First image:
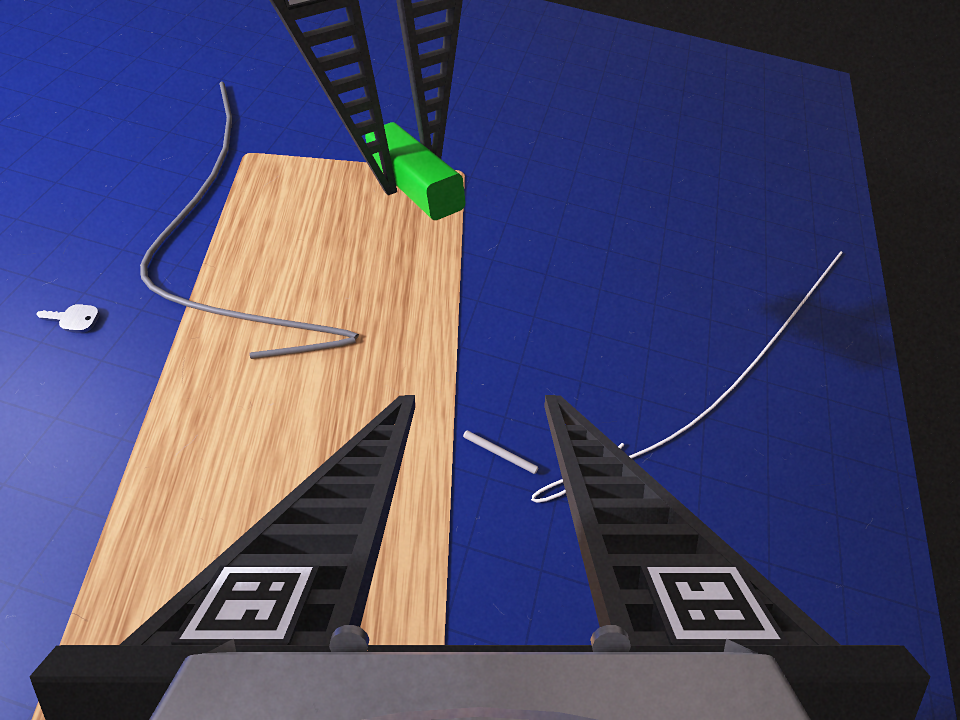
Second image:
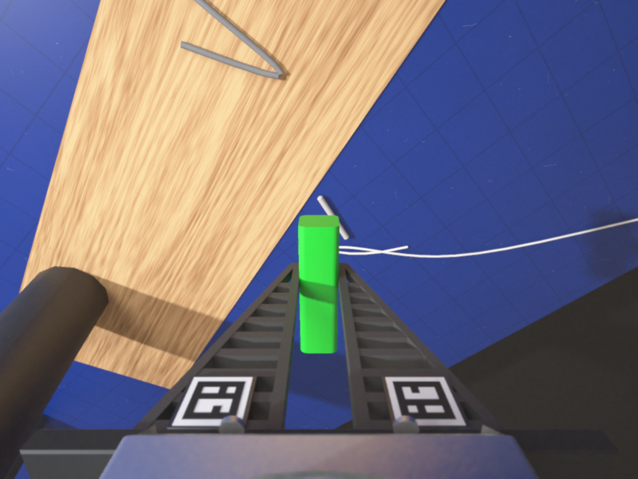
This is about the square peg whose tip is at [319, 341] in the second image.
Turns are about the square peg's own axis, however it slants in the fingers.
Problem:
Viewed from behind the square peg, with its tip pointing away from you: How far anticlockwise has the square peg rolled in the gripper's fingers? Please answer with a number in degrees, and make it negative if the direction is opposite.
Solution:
0
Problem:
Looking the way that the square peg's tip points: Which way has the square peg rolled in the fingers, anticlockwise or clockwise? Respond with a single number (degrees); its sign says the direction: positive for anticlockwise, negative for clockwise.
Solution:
0
